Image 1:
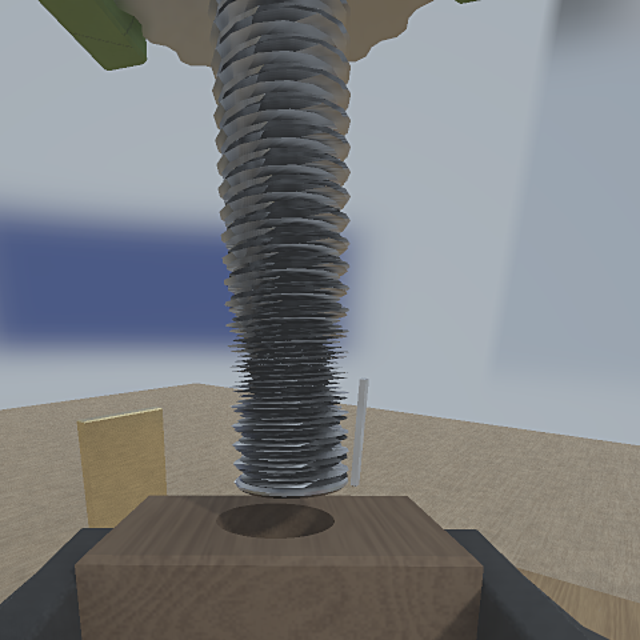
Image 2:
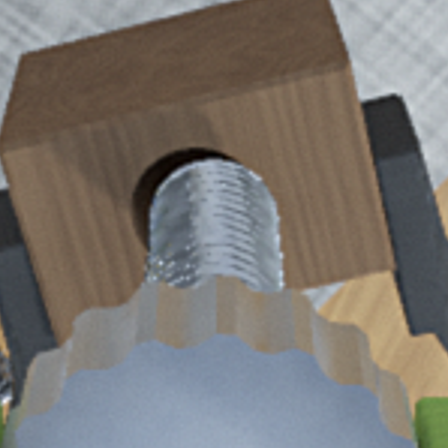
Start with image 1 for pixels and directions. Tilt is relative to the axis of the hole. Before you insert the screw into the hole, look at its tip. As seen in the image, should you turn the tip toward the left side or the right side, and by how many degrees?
The left side, 2 degrees
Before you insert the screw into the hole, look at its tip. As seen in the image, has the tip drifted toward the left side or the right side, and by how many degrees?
The right side, 2 degrees
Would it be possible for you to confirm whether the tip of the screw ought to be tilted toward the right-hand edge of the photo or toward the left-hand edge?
It ought to be tilted toward the left-hand edge.
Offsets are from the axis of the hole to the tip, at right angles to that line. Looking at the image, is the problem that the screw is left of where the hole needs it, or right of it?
It's right of it.
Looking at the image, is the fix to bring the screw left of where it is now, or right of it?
The fix is to bring it left.
